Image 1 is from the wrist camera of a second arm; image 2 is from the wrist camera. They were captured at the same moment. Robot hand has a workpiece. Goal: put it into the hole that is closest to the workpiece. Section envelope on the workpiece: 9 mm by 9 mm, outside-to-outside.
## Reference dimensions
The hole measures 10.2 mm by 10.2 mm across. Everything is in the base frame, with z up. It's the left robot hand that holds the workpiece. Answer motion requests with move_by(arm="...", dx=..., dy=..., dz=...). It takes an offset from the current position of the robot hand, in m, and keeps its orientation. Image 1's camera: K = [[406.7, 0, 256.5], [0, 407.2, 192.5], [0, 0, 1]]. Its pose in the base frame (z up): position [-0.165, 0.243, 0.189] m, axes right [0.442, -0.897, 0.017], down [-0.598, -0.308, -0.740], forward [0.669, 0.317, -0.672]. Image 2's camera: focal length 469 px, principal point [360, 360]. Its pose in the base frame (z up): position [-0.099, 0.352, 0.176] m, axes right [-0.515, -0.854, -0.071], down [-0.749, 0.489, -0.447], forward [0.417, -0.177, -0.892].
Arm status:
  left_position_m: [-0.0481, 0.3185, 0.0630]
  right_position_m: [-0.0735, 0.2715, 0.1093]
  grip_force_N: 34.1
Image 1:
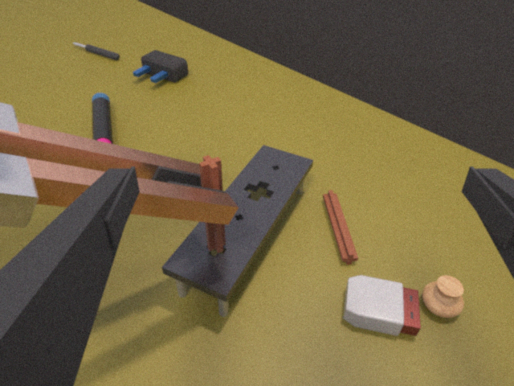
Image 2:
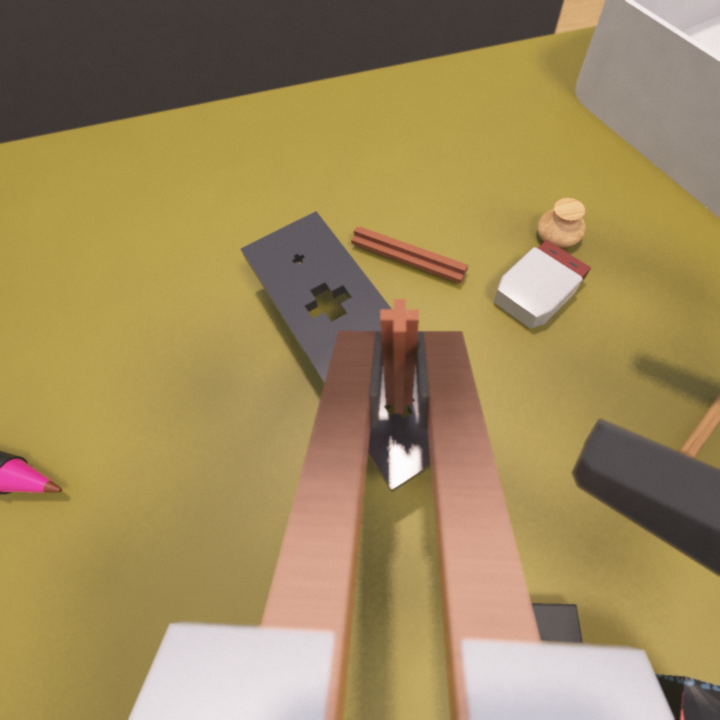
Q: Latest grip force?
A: 34.1 N
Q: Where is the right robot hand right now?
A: [-0.0735, 0.2715, 0.1093]
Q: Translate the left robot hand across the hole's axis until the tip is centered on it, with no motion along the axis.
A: move_by(arm="left", dx=-0.0003, dy=0.0000, dz=0.0000)
